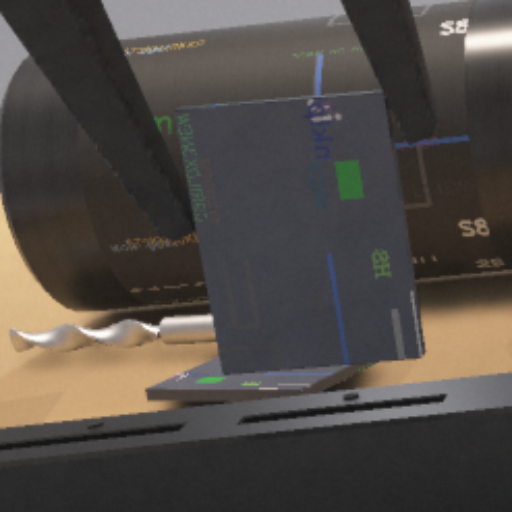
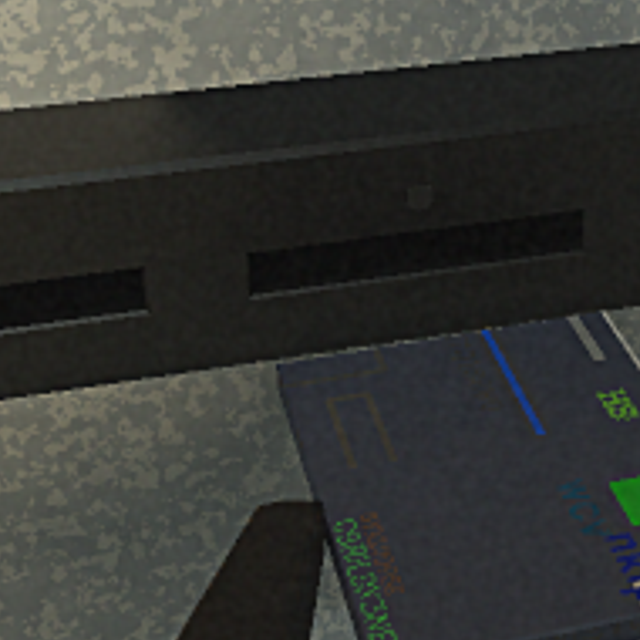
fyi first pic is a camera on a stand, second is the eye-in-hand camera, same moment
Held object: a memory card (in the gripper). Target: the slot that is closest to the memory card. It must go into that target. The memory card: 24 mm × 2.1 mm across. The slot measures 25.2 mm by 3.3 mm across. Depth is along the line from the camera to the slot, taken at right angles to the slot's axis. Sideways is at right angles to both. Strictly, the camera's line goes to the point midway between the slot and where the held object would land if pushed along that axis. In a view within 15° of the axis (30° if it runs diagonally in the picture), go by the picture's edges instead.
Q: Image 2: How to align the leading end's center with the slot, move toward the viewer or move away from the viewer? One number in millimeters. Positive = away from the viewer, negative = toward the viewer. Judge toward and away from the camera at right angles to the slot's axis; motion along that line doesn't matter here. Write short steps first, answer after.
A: Image 2: leading end at (444, 348), slot at (421, 253)
Image 1: leading end at (324, 364), slot at (342, 409)
Let g be the gap along the axis, d the offset away from image 2's camera, and s the offset to the right in image 2
s ≈ -1.5 mm
In image 2 it looks 6.7 mm out along the axis: 0.46 g + 0.89 d + 0.01 s = 6.7
In image 1 it looks 5.6 mm out along the axis: 0.97 g - 0.26 d + 0.03 s = 5.6
Solving: g = 6.9 mm, d = 4.0 mm
Final answer: -4.0

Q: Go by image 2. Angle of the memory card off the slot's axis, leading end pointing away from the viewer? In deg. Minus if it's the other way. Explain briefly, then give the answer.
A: Leading end at (444, 348)
30 mm back along its center line: (578, 617)
If it were straight, that would be at (564, 596)
The difference has a component of 25.4 px away from the viewer
At about 14.42 px/mm, that's 25.4 / 14.42 = 1.8 mm
Its back end leans asin(1.8 / 30) = 3° that way, so its leading end points toward the viewer
Final answer: -3

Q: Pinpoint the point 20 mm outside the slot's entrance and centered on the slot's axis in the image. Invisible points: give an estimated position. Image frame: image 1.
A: (314, 251)

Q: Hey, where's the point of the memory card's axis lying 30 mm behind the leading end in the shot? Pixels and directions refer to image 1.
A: (283, 116)

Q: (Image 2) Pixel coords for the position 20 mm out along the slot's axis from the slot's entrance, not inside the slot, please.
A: (487, 382)

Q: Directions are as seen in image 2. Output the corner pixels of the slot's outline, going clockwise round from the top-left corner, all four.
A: (249, 255), (583, 211), (583, 251), (252, 296)

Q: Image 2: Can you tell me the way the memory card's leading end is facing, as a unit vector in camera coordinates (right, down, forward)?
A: [-0.30, -0.35, 0.89]

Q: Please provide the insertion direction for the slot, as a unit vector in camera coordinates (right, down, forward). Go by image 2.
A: [-0.28, -0.30, 0.91]

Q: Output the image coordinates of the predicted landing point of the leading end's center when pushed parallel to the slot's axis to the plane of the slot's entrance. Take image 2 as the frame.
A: (424, 305)

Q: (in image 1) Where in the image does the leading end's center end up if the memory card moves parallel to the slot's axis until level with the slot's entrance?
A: (334, 419)

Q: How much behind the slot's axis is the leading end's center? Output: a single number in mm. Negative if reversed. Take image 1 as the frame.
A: -4.2
